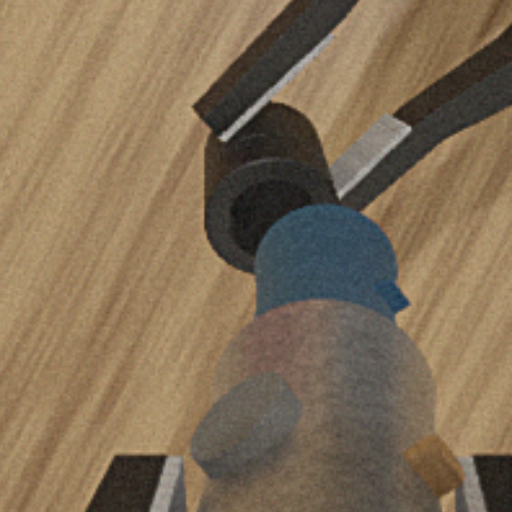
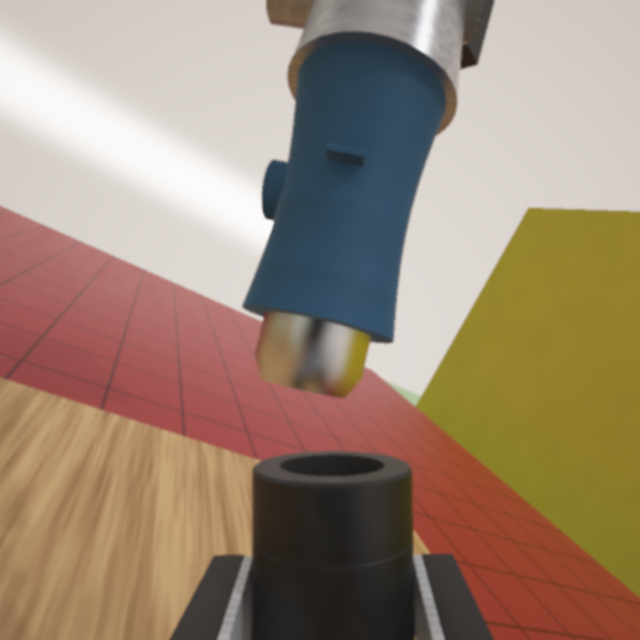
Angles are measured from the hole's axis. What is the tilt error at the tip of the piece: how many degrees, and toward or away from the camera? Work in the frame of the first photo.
11° away from the camera

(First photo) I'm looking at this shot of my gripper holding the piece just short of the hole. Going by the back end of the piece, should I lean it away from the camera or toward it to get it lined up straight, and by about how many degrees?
Away from the camera, 11°

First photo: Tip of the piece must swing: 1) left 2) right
1

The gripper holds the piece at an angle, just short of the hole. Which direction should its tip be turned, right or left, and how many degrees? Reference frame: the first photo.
Left, 7 degrees

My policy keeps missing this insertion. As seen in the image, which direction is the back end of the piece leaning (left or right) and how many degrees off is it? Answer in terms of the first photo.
Left, 7 degrees

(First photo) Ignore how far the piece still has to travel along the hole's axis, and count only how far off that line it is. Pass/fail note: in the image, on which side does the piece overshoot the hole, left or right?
Right
